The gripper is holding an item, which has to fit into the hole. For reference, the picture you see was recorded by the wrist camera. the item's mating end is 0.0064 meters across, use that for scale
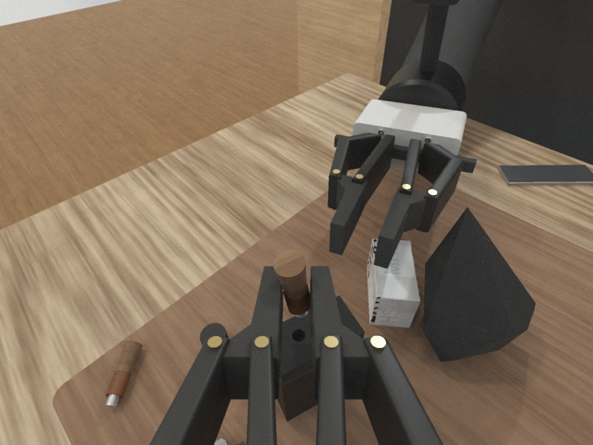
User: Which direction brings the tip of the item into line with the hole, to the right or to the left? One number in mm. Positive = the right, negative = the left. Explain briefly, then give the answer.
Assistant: Leading end at [301, 311], hole at [298, 335]
Gap along the axis ≈ 20.5 mm
Pushed straight in, it lands at [301, 332]
Its miss has a component of 3.2 px to the right
Scale that way ≈ 1.95 px/mm
Offset = 3.2 / 1.95 = 1.6 mm
So: -1.6

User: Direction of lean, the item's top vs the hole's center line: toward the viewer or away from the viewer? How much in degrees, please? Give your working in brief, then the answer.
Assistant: If it were straight, the item would be seen about 30° from end-on
It's seen about 27° from end-on
Its top leans 30 - 27 = 3° toward the viewer, so its leading end points away from the viewer
So: 3° toward

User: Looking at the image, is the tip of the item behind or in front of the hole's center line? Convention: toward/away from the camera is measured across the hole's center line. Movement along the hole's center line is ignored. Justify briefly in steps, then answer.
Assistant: Leading end at [301, 311], hole at [298, 335]
Gap along the axis ≈ 20.5 mm
Pushed straight in, it lands at [301, 332]
Its miss has a component of 2.9 px away from the viewer
Scale that way ≈ 1.83 px/mm
Offset = 2.9 / 1.83 = 1.6 mm
So: behind

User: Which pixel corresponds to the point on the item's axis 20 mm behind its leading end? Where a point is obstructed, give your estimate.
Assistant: [295, 290]

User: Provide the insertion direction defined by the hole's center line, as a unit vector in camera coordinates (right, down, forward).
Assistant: [0.03, 0.70, 0.72]

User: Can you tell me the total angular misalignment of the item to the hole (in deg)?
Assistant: 6
